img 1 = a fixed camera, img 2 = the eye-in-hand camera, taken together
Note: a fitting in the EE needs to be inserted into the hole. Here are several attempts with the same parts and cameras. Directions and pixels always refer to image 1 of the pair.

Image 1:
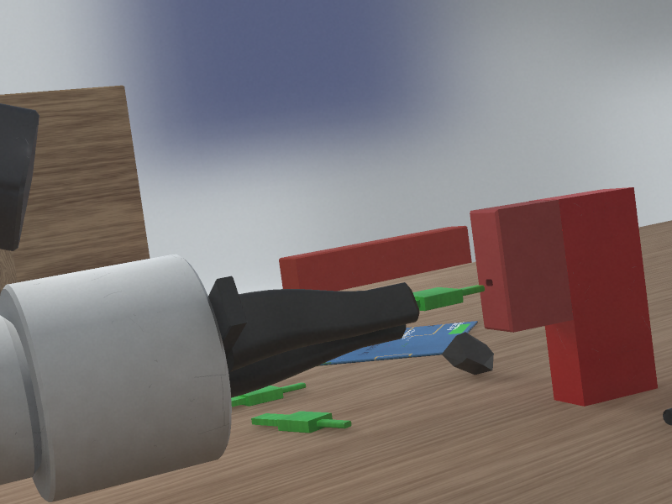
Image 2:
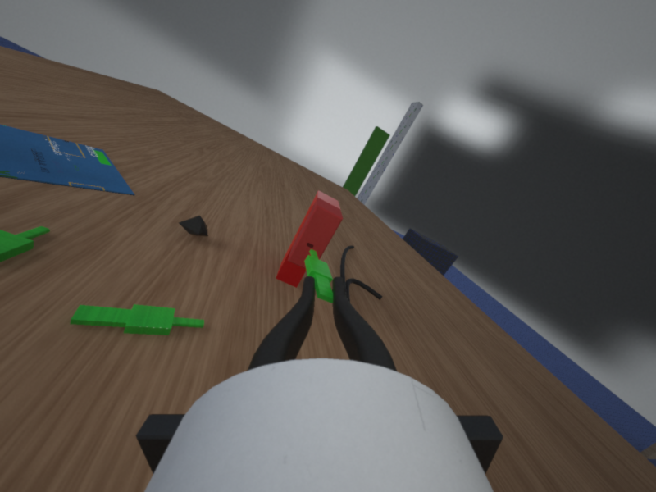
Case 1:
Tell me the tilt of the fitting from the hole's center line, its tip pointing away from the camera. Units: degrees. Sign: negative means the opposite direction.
11
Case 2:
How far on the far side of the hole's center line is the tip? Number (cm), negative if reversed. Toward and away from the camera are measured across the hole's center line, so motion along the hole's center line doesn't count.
-0.3
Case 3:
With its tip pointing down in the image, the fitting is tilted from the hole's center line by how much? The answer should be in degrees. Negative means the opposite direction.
-1
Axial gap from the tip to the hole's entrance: 0.6 cm

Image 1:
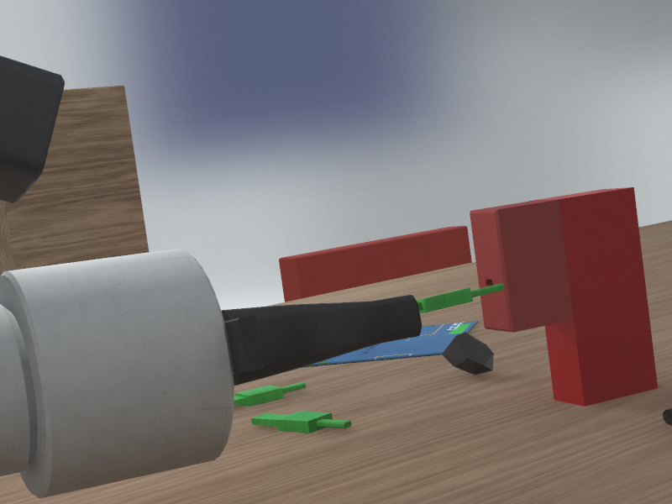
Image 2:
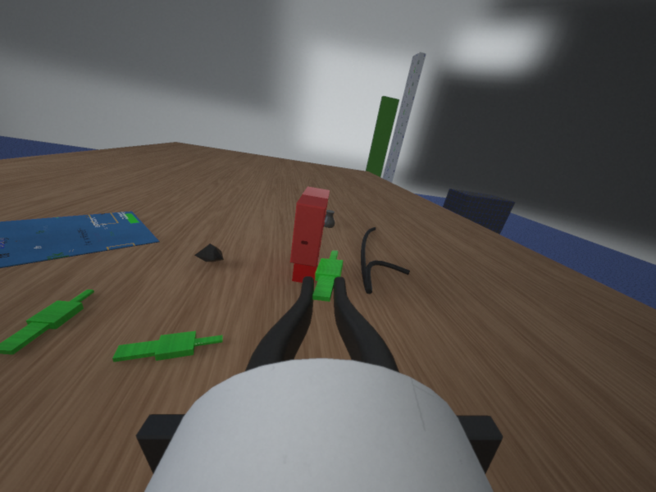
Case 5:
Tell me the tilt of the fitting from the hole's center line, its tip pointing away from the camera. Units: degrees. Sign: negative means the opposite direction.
-7
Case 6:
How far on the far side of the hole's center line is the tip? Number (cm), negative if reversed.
-2.3
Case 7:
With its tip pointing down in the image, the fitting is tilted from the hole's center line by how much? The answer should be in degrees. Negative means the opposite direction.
-2
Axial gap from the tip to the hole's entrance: 0.9 cm

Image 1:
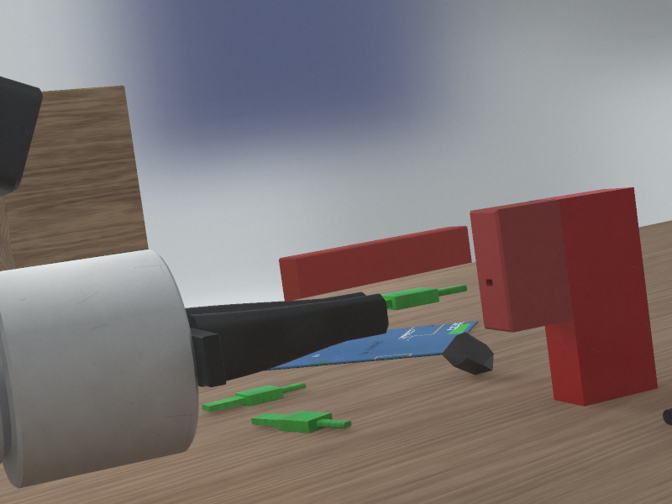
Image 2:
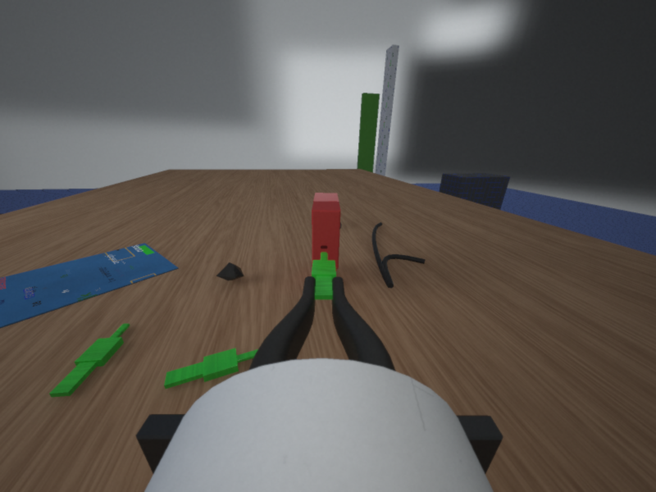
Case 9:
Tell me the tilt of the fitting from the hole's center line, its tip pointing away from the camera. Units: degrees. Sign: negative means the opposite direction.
0
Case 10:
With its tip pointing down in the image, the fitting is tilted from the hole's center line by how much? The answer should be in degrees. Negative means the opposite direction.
0
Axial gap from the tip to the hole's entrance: 1.2 cm
